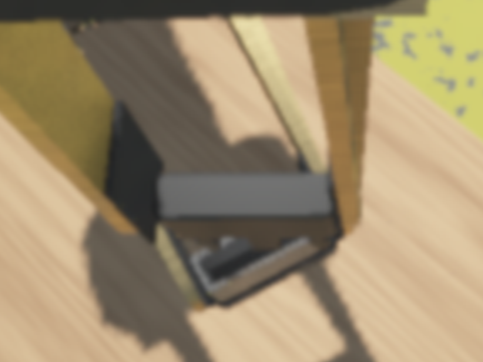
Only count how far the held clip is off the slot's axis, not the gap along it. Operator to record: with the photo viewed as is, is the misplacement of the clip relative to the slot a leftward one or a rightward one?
Rightward
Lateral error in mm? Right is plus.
2.9 mm
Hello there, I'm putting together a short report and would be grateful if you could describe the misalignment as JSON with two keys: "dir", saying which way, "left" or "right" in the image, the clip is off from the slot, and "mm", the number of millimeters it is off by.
{"dir": "right", "mm": 2.9}
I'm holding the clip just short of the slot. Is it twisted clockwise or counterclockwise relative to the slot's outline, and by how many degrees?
Clockwise, 28 degrees.
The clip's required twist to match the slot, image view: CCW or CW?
CCW
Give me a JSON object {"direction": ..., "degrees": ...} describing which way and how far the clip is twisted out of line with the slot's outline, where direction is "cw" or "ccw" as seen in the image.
{"direction": "cw", "degrees": 28}
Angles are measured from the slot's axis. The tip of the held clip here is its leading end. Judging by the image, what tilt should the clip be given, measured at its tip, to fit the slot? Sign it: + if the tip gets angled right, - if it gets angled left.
-2°
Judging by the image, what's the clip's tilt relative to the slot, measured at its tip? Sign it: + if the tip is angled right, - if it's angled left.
2°
